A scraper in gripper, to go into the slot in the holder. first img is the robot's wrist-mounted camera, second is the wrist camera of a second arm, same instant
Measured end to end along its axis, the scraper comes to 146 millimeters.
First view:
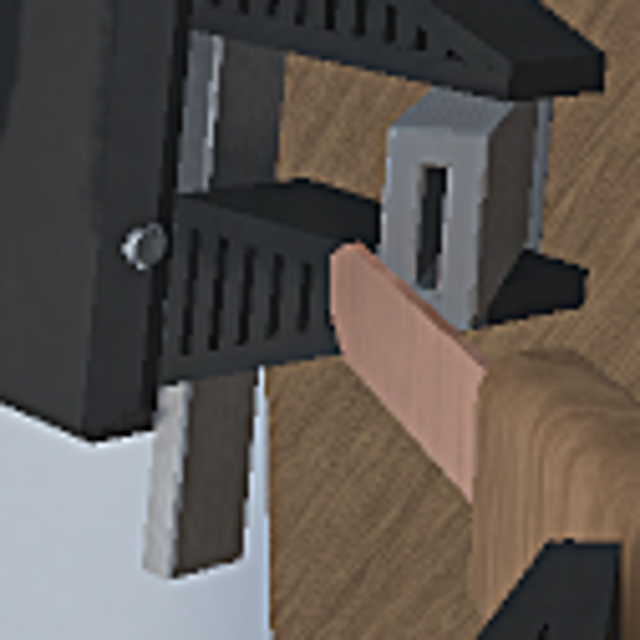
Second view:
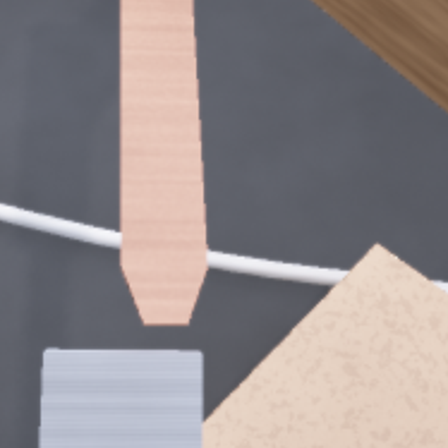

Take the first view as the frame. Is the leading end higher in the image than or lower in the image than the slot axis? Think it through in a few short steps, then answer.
Leading end at (333, 281), slot at (430, 229)
Gap along the axis ≈ 2.8 mm
Pushed straight in, it lands at (339, 274)
Its miss has a component of 45.1 px down in the image
Scale that way ≈ 10.21 px/mm
Offset = 45.1 / 10.21 = 4.4 mm
Final answer: lower
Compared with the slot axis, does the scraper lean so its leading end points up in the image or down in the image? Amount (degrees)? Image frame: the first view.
0°
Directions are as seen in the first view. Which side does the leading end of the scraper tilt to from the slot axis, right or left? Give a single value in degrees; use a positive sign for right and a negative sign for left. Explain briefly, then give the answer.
Leading end at (333, 281)
50 mm back along its center line: (472, 423)
If it were straight, that would be at (190, 439)
The difference has a component of 269.5 px right
At about 12.93 px/mm, that's 269.5 / 12.93 = 20.8 mm
Its back end leans asin(20.8 / 50) = 25° that way, so its leading end points left
Final answer: -25
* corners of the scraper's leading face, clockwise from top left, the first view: (331, 254), (337, 254), (335, 308), (329, 309)
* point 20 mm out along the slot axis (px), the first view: (390, 278)
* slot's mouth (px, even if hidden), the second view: (124, 352)
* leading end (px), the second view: (165, 324)
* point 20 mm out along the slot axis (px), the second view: (127, 195)
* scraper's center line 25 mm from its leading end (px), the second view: (161, 158)
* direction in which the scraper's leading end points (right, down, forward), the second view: [0.03, 0.74, -0.67]
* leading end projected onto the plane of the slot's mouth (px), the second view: (165, 348)
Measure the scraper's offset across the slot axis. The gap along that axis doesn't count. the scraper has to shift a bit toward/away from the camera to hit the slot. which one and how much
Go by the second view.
away, 8.5 mm
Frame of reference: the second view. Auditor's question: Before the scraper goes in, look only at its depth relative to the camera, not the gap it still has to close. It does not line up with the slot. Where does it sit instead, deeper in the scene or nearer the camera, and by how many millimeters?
Nearer the camera, 8.5 mm
